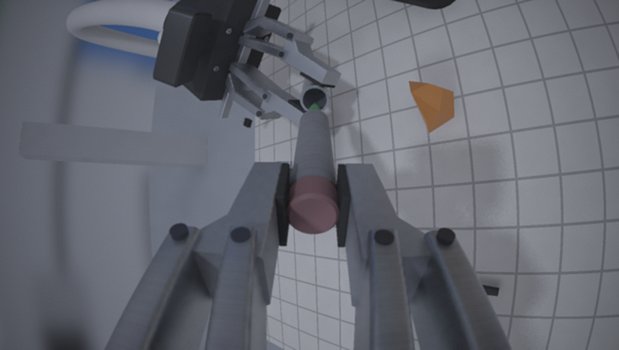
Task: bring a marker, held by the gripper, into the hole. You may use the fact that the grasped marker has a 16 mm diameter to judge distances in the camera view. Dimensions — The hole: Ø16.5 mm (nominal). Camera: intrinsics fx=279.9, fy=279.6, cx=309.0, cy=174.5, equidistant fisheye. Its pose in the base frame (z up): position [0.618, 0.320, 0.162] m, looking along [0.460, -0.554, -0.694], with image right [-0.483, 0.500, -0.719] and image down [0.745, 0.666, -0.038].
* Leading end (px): (314, 103)
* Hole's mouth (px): (314, 99)
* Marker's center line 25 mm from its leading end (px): (314, 115)
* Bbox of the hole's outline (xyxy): [302, 88, 326, 111]
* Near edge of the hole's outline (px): (314, 88)
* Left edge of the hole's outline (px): (302, 99)
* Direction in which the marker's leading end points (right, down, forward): [0.02, -0.52, 0.86]
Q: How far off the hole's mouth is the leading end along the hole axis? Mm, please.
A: Can't tell exactly from this far: probably 0 to 8 mm. A closer look would settle it.
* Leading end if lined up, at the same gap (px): (314, 101)
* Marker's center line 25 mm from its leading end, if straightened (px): (314, 115)
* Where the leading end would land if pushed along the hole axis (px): (314, 102)
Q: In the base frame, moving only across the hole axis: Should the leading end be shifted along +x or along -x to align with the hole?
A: -x
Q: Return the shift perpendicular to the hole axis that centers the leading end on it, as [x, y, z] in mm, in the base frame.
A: [-1.6, -0.5, 0.7]
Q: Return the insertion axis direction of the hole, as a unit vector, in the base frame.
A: [0.00, -0.81, -0.59]
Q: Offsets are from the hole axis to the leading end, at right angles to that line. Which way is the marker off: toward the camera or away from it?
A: Away from the camera, 1.8 mm.
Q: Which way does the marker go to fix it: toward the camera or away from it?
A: Toward the camera, 1.8 mm.
